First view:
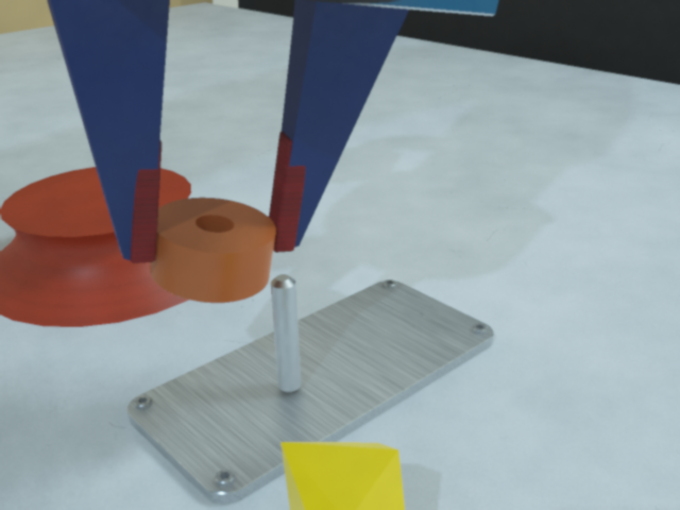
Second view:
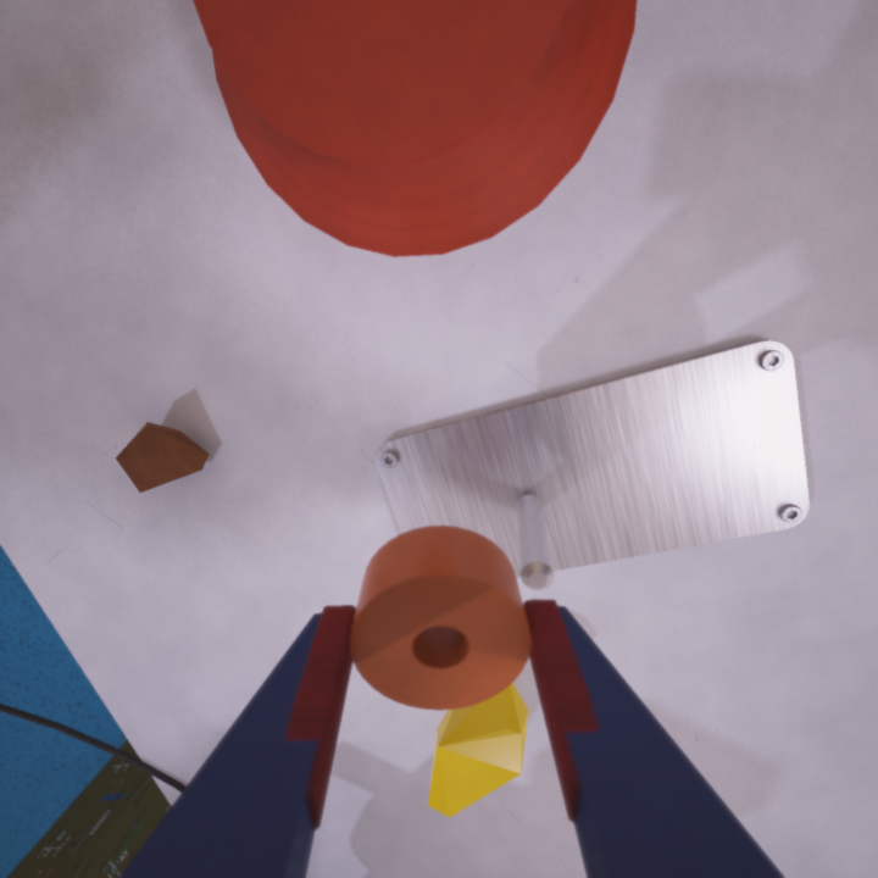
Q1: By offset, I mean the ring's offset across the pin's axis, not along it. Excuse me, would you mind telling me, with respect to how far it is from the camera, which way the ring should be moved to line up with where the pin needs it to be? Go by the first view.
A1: Farther from the camera
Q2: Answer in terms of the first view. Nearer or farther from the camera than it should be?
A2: nearer
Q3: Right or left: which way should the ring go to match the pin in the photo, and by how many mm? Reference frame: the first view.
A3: Right, 20.2 mm
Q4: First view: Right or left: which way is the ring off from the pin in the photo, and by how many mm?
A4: Left, 20.2 mm
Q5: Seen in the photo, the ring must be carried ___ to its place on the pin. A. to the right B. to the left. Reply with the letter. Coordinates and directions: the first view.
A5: A
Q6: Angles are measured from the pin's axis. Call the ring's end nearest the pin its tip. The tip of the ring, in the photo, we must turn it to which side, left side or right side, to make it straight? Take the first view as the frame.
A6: right
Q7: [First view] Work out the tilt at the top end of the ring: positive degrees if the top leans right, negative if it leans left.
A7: +10°
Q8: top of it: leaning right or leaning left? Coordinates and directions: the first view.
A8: right
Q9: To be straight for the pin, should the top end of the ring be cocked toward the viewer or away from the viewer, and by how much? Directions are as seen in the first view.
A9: Away from the viewer, 3°
